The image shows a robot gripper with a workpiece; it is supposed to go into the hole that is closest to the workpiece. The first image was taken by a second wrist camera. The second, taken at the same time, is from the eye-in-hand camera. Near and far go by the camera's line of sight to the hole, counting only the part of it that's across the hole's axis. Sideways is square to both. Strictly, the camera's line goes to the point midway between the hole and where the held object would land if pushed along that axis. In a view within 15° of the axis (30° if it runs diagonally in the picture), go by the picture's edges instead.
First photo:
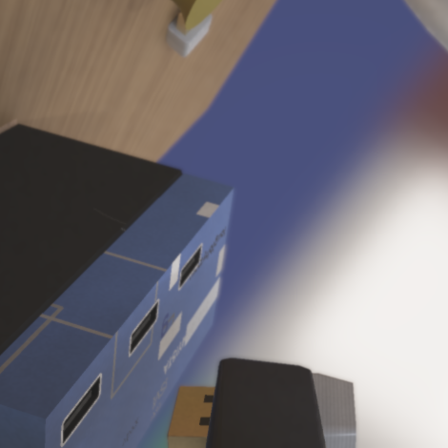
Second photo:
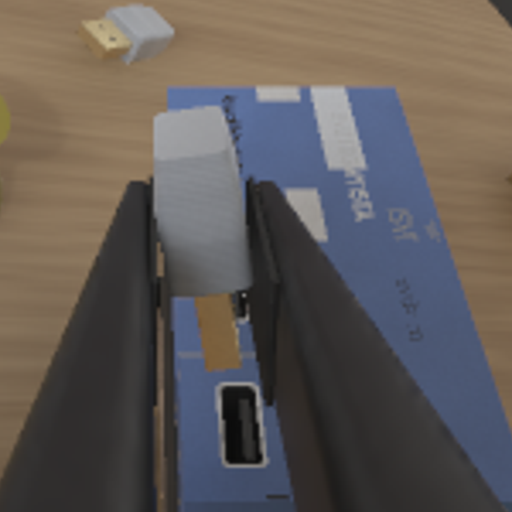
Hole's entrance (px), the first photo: (81, 408)
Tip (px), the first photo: (173, 419)
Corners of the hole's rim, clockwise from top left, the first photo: (100, 375), (98, 395), (62, 444), (63, 422)
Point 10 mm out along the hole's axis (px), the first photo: (136, 426)
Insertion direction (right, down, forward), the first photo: [-0.96, -0.27, 0.11]
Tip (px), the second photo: (221, 341)
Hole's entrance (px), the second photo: (240, 424)
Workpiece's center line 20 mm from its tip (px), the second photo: (200, 205)
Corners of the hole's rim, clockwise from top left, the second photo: (220, 386), (254, 386), (263, 464), (226, 464)
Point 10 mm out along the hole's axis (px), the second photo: (245, 376)
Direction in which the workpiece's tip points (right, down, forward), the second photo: [0.16, 0.91, 0.37]
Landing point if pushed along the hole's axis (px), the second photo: (216, 419)
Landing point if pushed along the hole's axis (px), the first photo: (85, 390)
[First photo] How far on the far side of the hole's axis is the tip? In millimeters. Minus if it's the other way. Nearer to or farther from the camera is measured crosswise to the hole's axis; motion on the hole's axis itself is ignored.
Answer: -2
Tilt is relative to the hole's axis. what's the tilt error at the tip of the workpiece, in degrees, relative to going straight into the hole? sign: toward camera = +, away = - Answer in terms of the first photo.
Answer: +2.3°
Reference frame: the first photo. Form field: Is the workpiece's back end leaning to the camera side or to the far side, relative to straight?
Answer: The back end leans 2.3° to the far side.
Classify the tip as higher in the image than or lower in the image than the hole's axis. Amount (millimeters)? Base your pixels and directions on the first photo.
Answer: Higher, 3 mm
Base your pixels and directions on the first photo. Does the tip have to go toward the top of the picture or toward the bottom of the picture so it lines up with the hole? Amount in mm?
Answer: Down, 3 mm
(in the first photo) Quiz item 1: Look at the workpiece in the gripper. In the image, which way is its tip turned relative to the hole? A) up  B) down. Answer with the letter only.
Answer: B
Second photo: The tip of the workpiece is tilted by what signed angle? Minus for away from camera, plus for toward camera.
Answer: +11.8°
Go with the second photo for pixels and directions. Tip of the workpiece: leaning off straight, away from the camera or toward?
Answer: Toward
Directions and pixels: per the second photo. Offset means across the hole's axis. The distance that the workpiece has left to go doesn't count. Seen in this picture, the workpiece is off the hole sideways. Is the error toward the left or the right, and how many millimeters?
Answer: Toward the left, 3 mm
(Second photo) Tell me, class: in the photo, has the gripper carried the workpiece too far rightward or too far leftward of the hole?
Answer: It has carried it too far leftward.
